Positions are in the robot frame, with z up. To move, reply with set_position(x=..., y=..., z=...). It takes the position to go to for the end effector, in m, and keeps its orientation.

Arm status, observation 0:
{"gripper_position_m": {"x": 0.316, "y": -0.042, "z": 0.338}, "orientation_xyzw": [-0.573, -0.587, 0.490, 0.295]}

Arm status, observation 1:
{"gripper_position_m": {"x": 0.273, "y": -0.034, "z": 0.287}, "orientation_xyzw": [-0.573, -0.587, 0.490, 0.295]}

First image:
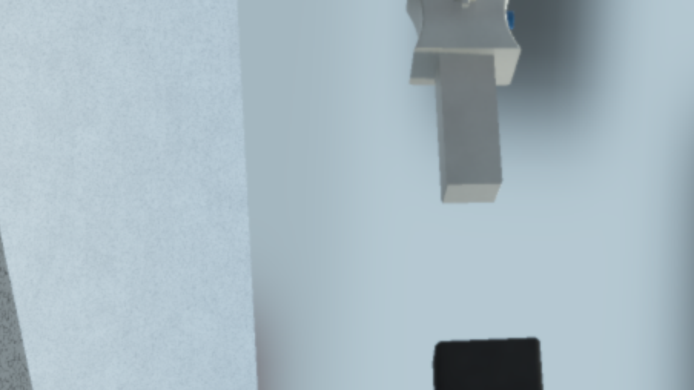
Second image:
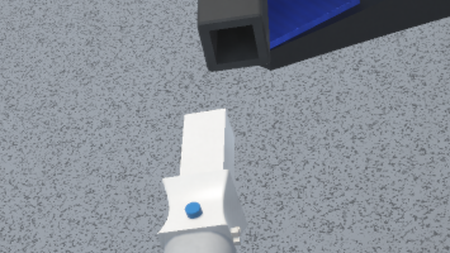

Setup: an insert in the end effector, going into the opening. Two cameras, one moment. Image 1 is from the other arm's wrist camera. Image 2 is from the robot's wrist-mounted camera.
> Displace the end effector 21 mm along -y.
set_position(x=0.273, y=-0.055, z=0.287)

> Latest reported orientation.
[-0.573, -0.587, 0.490, 0.295]

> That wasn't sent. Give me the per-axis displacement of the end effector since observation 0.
{"x": -0.043, "y": 0.008, "z": -0.051}
